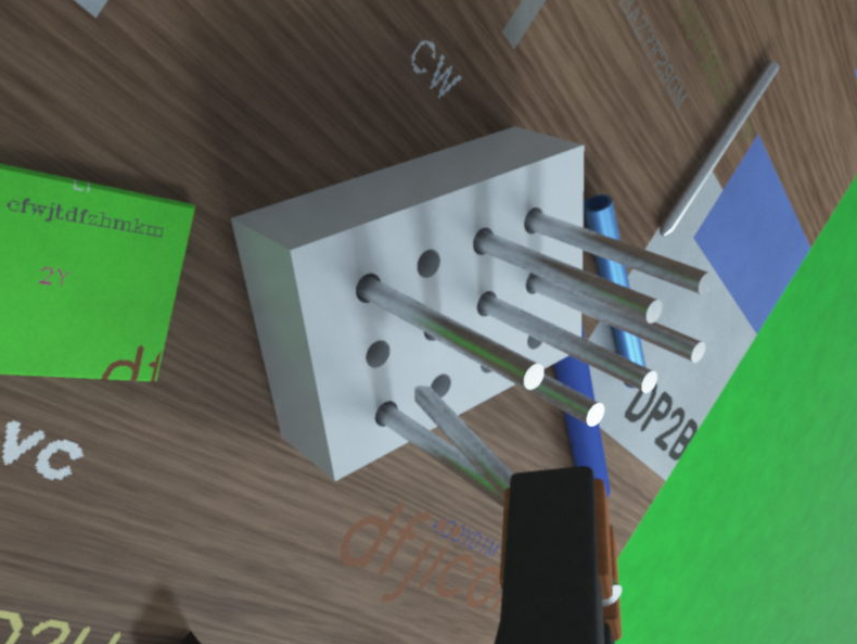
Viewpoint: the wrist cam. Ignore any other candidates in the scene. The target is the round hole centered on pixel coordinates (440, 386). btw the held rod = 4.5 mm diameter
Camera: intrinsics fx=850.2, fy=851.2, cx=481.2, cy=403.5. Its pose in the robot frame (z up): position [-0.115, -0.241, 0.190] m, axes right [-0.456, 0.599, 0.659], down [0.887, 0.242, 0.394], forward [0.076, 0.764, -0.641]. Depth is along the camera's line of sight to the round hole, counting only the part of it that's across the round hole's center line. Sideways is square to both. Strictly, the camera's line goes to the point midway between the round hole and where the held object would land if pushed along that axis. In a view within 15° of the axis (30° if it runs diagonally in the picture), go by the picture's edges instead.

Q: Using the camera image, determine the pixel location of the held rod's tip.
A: (417, 389)
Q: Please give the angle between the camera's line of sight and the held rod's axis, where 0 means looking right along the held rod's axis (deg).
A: 43.1 degrees
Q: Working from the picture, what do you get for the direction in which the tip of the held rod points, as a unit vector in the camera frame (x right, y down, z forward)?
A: [-0.52, -0.51, 0.68]
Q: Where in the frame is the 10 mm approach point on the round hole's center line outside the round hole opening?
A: (468, 403)
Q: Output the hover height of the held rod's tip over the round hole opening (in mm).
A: 8.6 mm
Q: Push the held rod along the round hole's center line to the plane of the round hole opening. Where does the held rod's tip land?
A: (394, 374)
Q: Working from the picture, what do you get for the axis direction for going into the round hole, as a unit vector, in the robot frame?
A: [0.00, 0.00, -1.00]
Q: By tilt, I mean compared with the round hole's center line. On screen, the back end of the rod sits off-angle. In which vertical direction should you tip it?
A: Up
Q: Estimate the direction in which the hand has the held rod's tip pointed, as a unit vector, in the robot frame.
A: [-0.17, 0.09, -0.98]
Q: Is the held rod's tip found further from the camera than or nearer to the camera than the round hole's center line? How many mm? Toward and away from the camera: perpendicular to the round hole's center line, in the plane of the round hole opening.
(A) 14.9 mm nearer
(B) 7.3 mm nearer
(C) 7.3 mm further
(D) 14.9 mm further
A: A
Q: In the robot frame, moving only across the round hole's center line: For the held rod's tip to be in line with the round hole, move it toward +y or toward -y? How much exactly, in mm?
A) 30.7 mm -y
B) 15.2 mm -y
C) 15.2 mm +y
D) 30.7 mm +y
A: C
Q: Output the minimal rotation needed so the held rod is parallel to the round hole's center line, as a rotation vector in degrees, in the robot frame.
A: [-5, -10, 0]
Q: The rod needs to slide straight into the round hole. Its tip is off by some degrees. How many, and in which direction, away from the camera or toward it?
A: 3.9 degrees, away from the camera.
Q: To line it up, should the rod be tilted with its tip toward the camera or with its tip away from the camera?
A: Tilt it 3.9° with its tip toward the camera.
